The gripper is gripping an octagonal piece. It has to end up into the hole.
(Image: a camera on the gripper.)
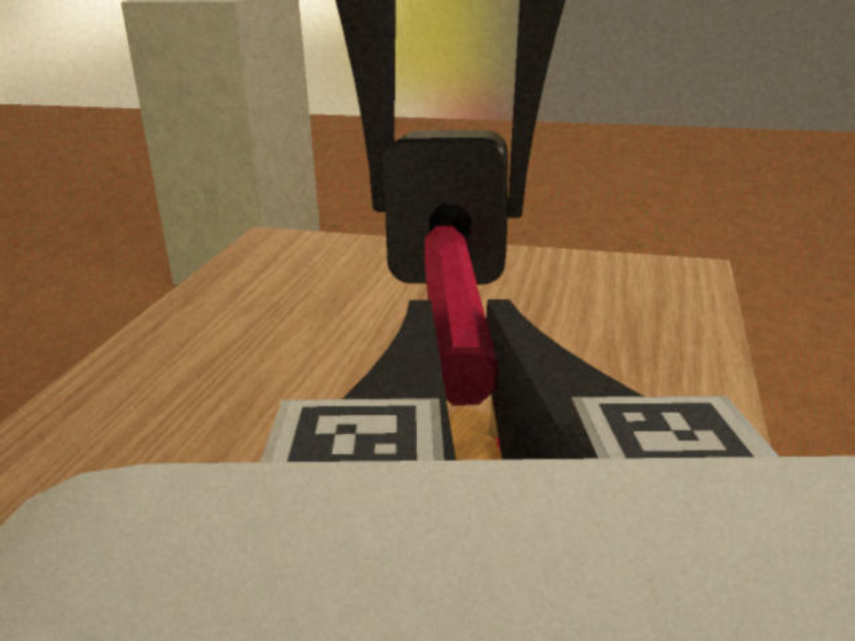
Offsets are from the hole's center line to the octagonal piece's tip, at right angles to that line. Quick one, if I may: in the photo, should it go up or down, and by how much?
Up, 5.9 mm
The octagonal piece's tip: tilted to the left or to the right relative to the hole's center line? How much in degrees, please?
Left, 8 degrees
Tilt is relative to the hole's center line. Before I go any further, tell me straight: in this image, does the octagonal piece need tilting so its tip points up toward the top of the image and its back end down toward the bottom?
No
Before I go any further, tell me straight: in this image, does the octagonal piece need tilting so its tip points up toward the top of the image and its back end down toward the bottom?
No
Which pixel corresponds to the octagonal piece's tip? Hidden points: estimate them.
(444, 245)
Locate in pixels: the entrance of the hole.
(449, 225)
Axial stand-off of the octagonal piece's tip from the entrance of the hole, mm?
Hard to tell when looking along the axis: about 0 to 8 mm. A look from the side would help.
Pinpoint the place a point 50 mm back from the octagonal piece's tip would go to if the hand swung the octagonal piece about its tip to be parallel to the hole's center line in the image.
(424, 293)
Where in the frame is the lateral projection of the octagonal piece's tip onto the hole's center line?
(449, 225)
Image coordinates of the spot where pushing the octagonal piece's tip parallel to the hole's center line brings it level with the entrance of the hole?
(444, 244)
